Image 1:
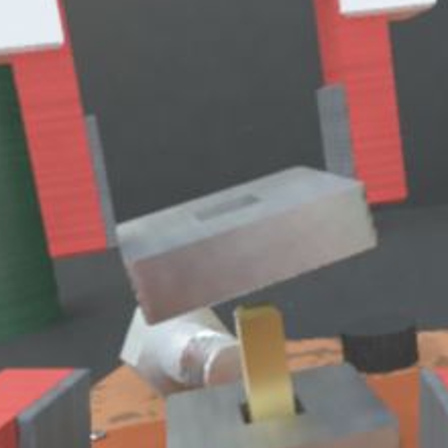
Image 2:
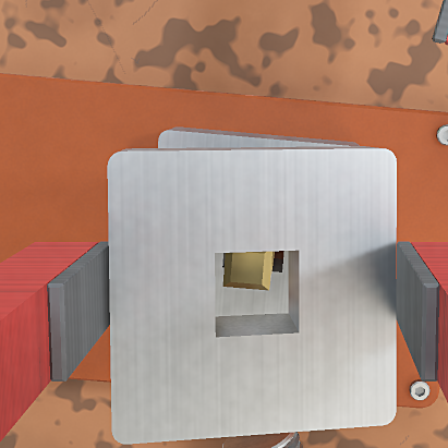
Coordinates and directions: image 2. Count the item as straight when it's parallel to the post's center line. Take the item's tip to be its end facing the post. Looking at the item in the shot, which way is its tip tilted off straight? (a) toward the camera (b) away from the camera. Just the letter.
b

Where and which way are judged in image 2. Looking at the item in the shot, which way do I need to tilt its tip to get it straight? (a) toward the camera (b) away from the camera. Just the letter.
a

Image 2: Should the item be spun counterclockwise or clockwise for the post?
Clockwise

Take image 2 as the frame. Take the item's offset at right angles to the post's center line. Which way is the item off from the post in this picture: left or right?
right

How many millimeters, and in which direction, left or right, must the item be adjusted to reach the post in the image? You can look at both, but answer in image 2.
1.1 mm, left

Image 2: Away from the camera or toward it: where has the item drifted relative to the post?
Toward it

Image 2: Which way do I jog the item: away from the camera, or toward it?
away

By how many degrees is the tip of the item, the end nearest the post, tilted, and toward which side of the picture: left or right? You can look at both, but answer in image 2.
8° to the left

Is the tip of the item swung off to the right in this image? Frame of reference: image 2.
No.
